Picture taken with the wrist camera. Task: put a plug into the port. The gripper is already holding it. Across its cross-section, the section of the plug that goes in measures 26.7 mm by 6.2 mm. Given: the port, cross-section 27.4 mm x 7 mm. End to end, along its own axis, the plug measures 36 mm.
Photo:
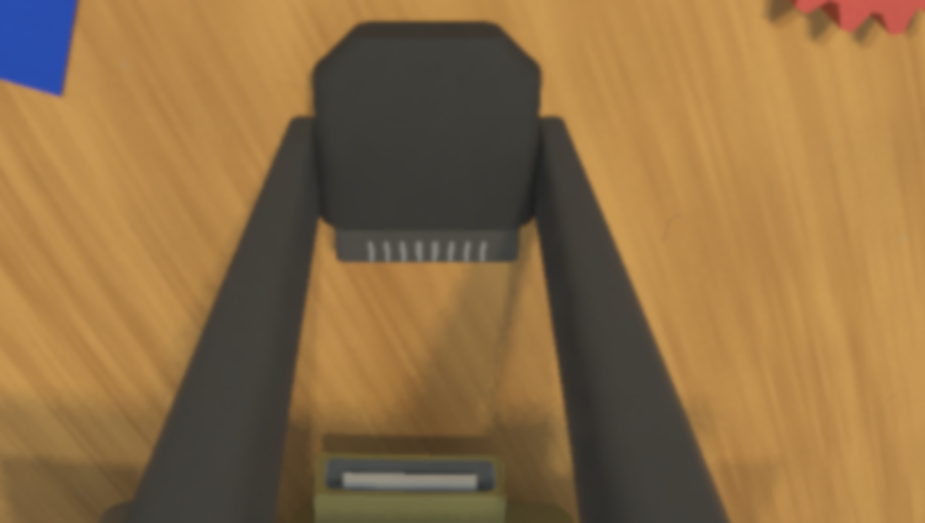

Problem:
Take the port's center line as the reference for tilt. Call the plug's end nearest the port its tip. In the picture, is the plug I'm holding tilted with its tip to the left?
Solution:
No
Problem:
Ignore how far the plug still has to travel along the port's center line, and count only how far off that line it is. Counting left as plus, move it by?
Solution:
0.9 mm
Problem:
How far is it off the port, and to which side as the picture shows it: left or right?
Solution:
0.9 mm to the right
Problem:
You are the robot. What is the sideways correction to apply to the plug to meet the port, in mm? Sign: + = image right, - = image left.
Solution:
-0.9 mm
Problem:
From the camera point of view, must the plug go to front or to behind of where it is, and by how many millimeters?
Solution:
To front, 10.7 mm
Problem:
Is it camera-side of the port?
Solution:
No.
